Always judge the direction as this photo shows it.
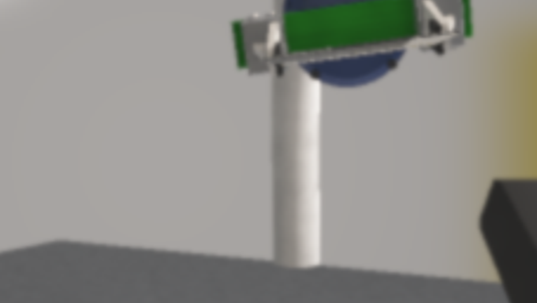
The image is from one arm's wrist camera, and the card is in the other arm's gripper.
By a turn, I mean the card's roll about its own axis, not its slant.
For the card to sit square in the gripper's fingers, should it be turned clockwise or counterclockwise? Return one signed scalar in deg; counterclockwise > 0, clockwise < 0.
0
